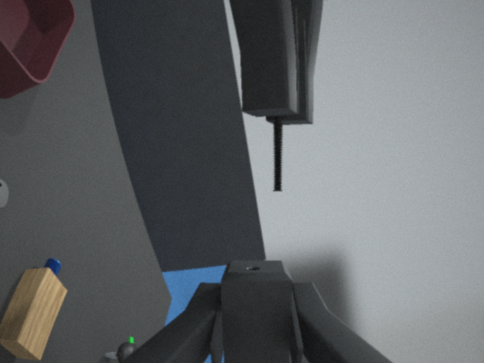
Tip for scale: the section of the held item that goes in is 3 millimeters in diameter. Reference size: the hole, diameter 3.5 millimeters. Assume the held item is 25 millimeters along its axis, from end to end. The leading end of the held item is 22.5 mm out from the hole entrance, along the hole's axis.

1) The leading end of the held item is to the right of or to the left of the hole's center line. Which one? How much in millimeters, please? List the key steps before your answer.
Tip at (277, 191), hole at (253, 268)
Gap along the axis ≈ 22.5 mm
Pushed straight in, it lands at (277, 268)
Its miss has a component of 23.5 px to the right
Scale that way ≈ 3.41 px/mm
Offset = 23.5 / 3.41 = 6.9 mm
Answer: Right, 6.9 mm
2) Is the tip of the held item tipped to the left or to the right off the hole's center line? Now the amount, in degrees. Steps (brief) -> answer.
Tip at (277, 191)
20 mm back along its center line: (278, 121)
If it were straight, that would be at (277, 121)
The difference has a component of 0.4 px to the right
At about 3.5 px/mm, that's 0.4 / 3.5 = 0.1 mm
Its back end leans asin(0.1 / 20) = 0° that way
Answer: 0 degrees
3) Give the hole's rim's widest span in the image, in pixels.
12 px
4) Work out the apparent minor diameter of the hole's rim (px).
3 px
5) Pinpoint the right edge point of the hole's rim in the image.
(259, 268)
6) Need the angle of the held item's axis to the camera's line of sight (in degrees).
87 degrees
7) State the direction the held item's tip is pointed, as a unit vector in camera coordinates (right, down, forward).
[0.00, 0.99, 0.12]
